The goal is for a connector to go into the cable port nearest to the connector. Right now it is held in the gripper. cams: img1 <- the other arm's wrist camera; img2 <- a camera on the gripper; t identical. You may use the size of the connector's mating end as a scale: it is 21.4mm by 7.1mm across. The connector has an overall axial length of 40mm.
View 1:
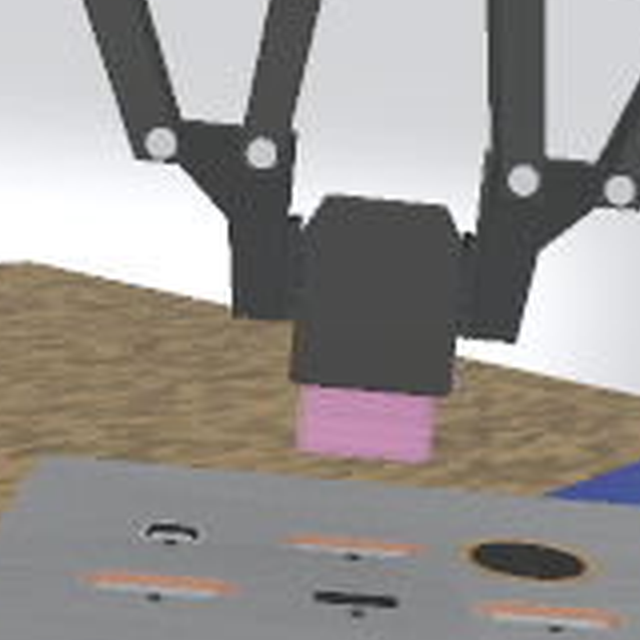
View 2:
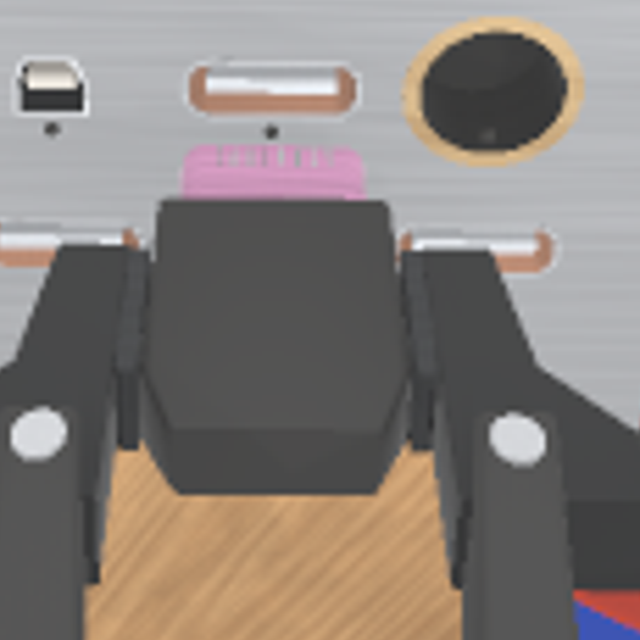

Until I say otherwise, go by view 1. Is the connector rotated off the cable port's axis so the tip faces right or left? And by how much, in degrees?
0.0°
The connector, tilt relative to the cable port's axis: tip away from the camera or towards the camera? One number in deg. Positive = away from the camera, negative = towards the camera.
0.0
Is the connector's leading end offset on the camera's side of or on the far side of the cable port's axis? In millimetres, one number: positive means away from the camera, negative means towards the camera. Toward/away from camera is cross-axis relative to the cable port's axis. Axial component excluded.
0
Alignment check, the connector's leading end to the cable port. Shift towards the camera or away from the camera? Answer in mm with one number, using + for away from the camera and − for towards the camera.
0
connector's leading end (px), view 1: [361, 452]
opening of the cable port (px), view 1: [352, 545]
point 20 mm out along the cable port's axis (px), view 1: [364, 426]
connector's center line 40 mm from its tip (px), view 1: [387, 205]
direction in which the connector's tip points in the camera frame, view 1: [-0.11, 0.98, 0.18]
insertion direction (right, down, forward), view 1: [-0.11, 0.98, 0.18]
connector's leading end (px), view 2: [273, 168]
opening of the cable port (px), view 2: [272, 90]
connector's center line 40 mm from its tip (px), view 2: [275, 457]
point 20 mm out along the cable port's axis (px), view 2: [273, 193]
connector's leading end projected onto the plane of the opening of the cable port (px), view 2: [272, 90]
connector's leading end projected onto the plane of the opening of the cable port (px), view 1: [352, 545]
